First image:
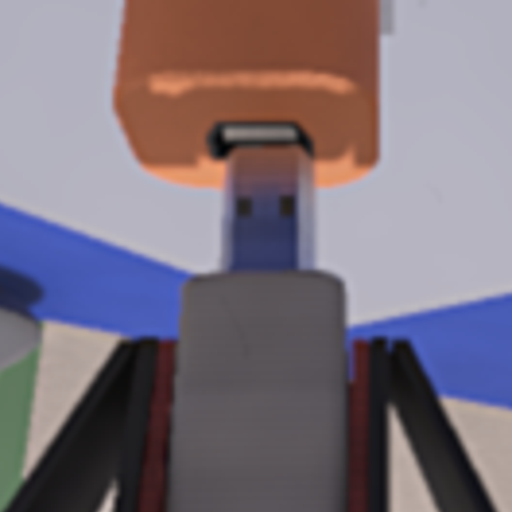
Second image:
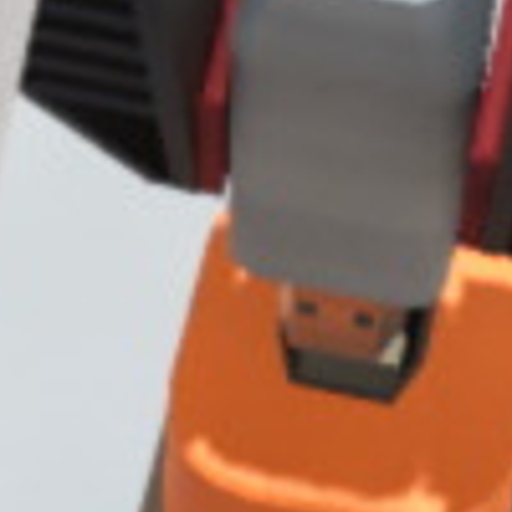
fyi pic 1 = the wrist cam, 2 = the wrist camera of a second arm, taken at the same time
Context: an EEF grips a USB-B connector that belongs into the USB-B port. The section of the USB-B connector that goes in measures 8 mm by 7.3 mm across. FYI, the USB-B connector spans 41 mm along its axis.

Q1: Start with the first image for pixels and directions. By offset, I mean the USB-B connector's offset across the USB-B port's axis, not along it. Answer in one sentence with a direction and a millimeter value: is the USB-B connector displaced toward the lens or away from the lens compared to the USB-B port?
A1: It is displaced 0.8 mm away from the lens.
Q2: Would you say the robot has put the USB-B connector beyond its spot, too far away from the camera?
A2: Yes
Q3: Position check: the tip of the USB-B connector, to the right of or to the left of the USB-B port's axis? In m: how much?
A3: Right, 0.0011 m
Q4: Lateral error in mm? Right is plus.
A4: 1.1 mm
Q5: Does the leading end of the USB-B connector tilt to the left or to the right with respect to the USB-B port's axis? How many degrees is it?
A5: Left, 1°
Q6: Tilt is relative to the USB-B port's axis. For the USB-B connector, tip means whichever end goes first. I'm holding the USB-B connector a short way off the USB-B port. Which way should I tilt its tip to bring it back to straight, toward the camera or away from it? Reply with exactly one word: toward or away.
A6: toward
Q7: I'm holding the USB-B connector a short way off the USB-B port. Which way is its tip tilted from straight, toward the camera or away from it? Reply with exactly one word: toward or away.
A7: away
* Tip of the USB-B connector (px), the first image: (270, 162)
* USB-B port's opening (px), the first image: (259, 141)
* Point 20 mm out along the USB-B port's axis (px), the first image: (247, 370)
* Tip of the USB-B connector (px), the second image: (343, 306)
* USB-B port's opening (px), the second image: (353, 334)
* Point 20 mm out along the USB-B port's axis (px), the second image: (377, 167)
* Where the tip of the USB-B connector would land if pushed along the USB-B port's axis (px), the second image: (341, 318)
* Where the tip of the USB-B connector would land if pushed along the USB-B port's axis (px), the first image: (271, 145)
